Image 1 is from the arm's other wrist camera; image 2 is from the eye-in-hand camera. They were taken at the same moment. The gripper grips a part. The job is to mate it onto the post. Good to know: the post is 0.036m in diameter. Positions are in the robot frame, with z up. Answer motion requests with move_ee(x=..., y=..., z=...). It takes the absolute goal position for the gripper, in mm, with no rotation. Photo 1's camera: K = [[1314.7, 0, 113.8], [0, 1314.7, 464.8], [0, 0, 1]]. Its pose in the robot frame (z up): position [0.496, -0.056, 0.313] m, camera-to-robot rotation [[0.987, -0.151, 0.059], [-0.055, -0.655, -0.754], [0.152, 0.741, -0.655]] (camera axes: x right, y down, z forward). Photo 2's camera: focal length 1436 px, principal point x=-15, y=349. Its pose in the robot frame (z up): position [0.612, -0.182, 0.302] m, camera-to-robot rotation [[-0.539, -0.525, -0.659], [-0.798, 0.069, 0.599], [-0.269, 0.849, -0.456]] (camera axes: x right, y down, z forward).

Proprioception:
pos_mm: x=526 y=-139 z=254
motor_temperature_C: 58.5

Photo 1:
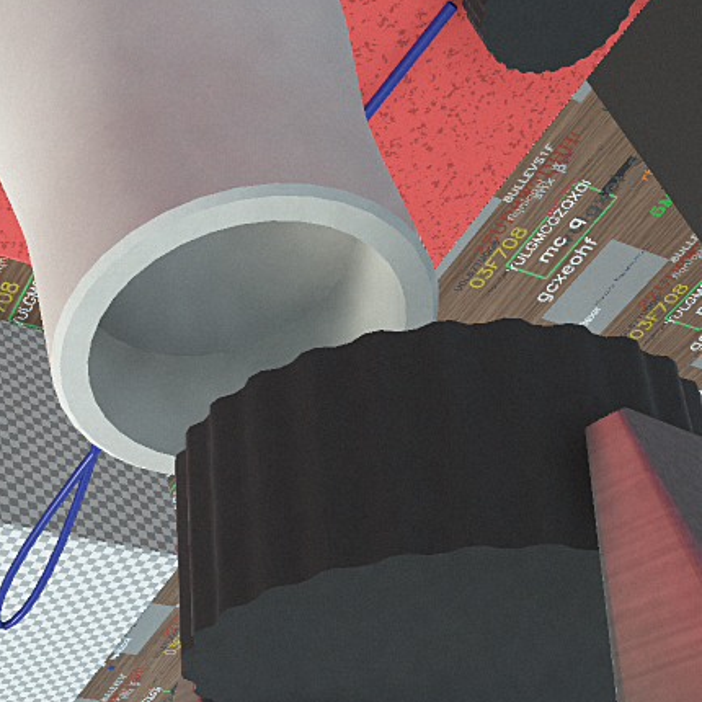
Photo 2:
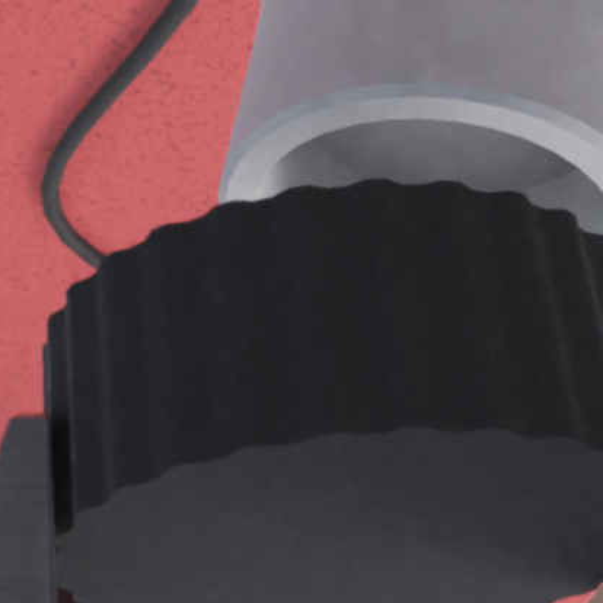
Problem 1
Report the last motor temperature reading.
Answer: 58.5 C
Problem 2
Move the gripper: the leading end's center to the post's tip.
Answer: move_ee(x=515, y=-141, z=236)
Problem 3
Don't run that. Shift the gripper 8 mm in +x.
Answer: move_ee(x=534, y=-139, z=254)
